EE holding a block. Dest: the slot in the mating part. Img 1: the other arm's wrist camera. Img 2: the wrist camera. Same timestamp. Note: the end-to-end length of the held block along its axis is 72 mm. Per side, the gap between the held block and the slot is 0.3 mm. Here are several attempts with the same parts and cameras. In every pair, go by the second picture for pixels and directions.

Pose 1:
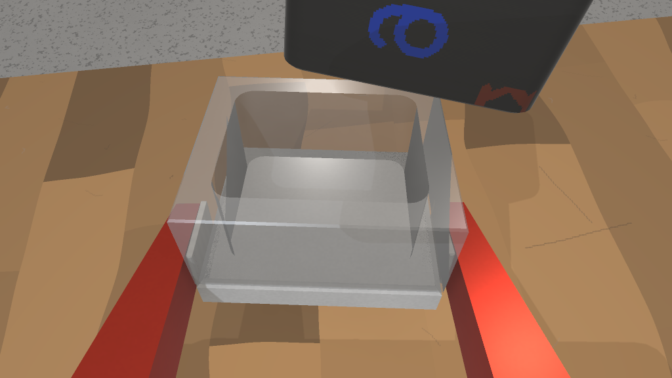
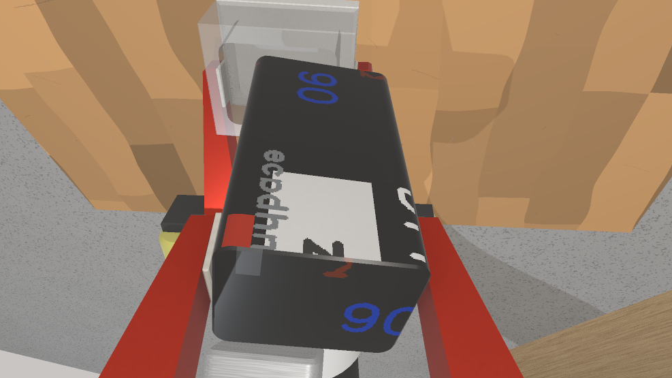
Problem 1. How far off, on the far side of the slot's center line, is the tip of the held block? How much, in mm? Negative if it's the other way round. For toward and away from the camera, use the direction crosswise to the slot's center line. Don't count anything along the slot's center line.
-8.4
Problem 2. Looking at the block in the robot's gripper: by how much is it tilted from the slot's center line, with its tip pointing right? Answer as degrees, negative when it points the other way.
-6
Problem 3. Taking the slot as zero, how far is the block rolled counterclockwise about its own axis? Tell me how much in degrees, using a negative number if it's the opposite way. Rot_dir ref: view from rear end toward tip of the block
-8
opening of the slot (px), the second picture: (278, 89)
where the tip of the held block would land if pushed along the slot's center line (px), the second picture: (322, 80)

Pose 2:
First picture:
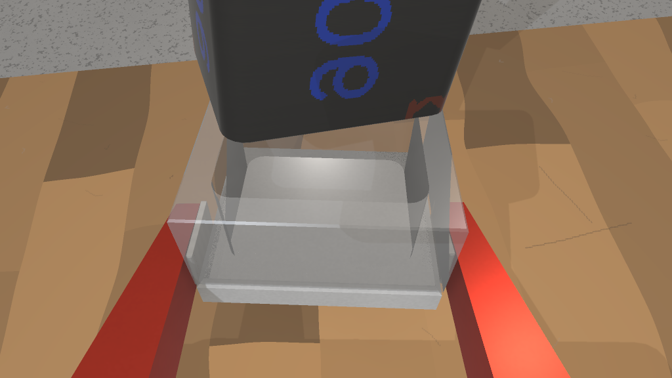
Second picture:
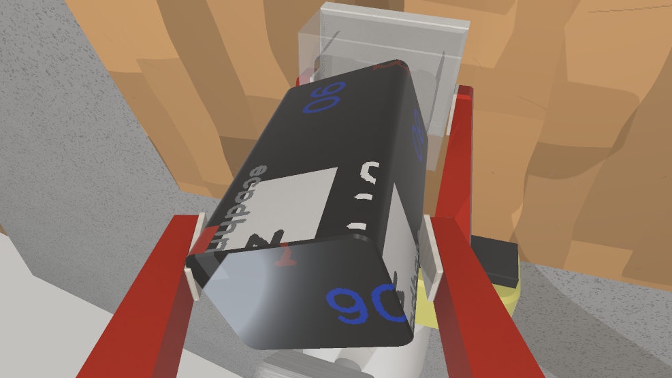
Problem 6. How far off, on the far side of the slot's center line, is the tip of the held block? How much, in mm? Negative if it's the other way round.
-2.1
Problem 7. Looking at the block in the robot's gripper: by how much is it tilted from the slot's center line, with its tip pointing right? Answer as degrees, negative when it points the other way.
-5
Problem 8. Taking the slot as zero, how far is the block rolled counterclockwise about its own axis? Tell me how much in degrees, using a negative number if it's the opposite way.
23
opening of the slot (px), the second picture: (370, 106)
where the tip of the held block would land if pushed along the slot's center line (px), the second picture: (367, 99)

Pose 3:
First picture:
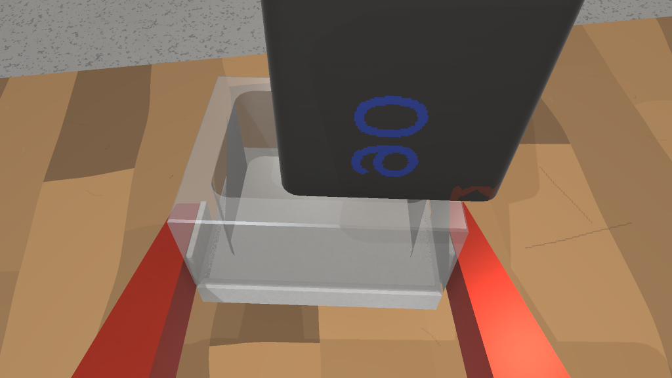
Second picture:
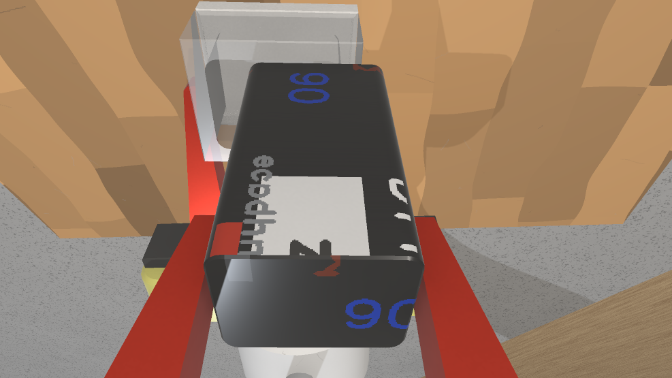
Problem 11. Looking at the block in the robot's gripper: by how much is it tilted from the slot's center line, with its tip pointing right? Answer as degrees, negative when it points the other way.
0
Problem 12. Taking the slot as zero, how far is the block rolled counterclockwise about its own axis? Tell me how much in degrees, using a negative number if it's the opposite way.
0
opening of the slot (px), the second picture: (275, 108)
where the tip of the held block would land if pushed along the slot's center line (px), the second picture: (316, 109)
